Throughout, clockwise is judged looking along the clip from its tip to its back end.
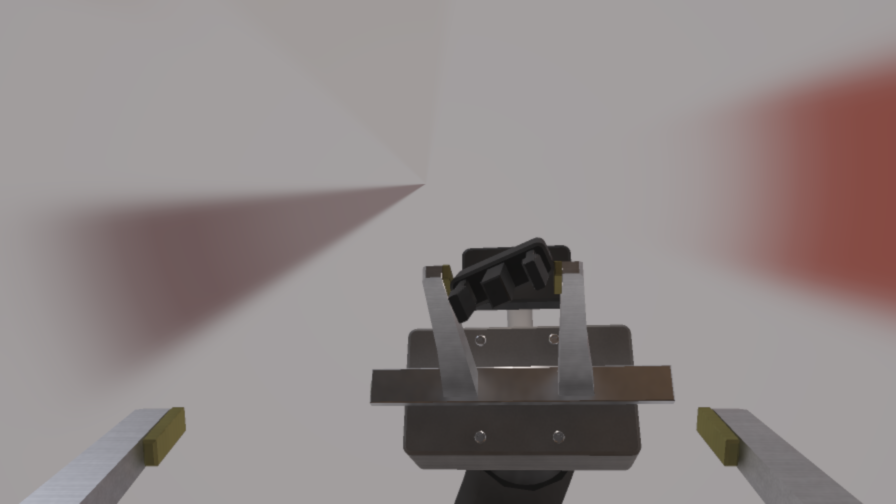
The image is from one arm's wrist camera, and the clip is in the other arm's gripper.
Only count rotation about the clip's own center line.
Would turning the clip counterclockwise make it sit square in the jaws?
No
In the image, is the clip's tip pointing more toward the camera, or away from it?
Toward
